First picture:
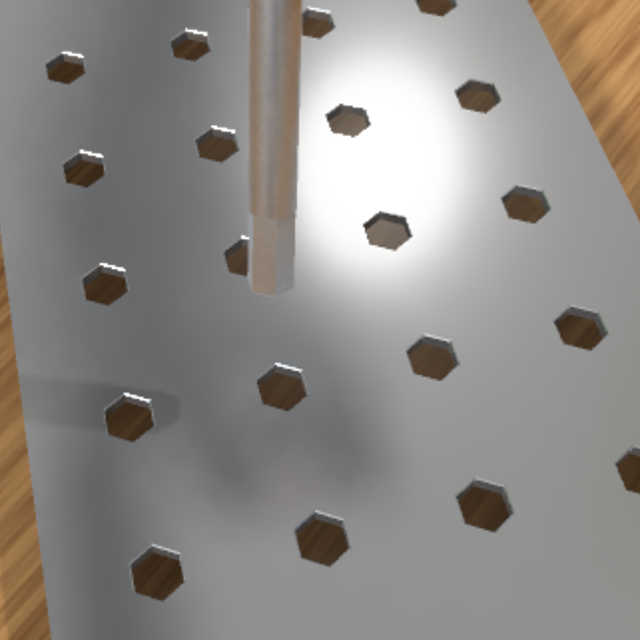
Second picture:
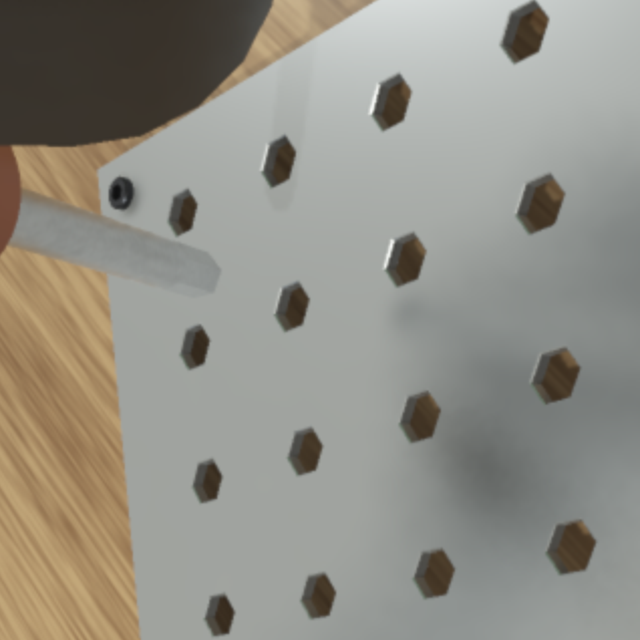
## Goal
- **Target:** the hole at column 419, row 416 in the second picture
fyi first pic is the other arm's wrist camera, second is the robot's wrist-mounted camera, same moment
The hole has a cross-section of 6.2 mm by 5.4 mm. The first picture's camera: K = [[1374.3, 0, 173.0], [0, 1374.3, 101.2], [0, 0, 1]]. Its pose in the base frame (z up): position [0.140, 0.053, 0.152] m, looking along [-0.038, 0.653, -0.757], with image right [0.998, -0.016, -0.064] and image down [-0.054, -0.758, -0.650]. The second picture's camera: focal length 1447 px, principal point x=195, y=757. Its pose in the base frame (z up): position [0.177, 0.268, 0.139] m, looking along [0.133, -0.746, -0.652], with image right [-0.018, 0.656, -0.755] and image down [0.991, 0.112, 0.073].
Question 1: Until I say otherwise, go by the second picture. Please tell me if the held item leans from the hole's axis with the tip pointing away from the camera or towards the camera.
Away
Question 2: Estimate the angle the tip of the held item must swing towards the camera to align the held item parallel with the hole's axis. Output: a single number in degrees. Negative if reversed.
23.6
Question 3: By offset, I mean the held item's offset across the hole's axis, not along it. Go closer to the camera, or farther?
Closer.
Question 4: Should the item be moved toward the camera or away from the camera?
toward the camera
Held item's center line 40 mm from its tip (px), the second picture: x=17, y=217
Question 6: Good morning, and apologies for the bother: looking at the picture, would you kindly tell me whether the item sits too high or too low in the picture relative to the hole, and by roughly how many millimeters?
Too high, by 12 mm
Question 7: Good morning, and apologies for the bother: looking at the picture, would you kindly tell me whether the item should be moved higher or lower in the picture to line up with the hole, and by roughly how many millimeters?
Lower, by 12 mm
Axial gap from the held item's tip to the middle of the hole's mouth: 17 mm
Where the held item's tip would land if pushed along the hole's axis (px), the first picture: x=272, y=366
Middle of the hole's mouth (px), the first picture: x=387, y=230
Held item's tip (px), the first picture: x=270, y=285
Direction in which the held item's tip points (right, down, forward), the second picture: [0.43, -0.16, 0.89]
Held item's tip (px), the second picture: x=202, y=275
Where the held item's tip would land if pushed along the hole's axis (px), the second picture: x=307, y=295
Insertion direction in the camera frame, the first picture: [0.06, 0.65, 0.76]
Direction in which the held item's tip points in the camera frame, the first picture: [0.02, 0.90, 0.44]
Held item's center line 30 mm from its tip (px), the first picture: x=275, y=33
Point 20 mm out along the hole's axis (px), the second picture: x=297, y=401
